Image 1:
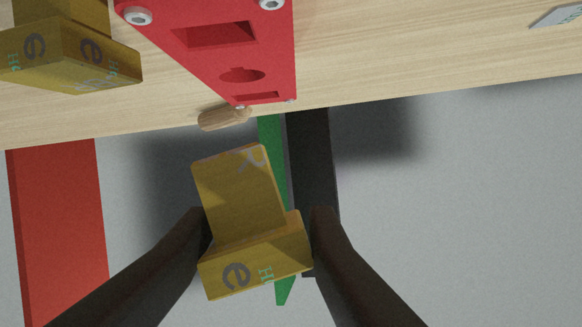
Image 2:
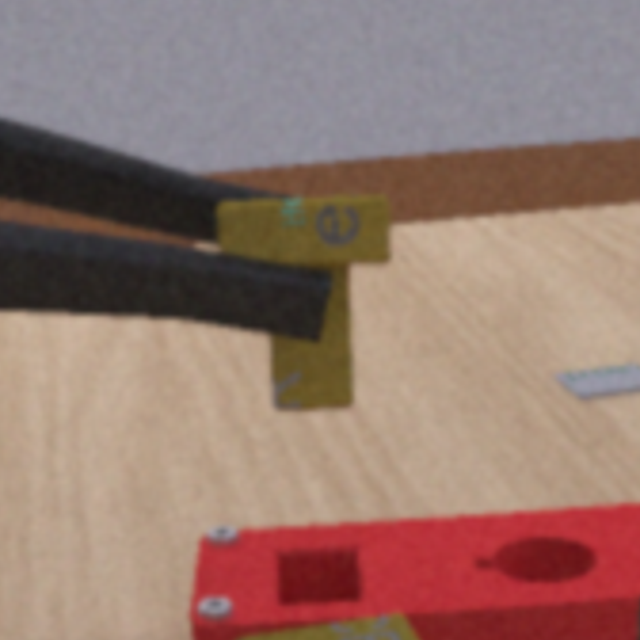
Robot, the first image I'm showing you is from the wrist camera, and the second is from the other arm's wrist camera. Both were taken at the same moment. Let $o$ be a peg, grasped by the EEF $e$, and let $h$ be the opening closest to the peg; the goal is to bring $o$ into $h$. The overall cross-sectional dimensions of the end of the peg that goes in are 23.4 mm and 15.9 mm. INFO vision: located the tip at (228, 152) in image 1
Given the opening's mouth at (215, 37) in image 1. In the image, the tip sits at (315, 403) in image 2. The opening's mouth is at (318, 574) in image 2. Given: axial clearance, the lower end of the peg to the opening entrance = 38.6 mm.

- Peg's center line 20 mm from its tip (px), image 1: (247, 207)
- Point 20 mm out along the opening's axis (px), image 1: (221, 97)
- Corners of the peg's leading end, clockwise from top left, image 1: (193, 161), (256, 141), (259, 143), (205, 161)
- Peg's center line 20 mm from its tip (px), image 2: (311, 305)
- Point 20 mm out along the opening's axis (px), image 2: (312, 488)
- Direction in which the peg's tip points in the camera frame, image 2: [0.04, 0.99, 0.11]
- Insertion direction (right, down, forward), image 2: [0.05, 0.95, 0.32]
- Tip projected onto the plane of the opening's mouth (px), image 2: (326, 574)
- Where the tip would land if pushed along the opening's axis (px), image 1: (216, 39)

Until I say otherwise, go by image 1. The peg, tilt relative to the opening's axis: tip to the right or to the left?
Left

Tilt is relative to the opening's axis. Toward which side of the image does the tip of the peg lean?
Left

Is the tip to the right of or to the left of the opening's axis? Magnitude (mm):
0.4 mm right

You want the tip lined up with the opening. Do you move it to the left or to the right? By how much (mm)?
0.4 mm left

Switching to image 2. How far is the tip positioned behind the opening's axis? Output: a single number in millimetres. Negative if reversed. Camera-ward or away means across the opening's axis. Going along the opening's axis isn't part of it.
0.0
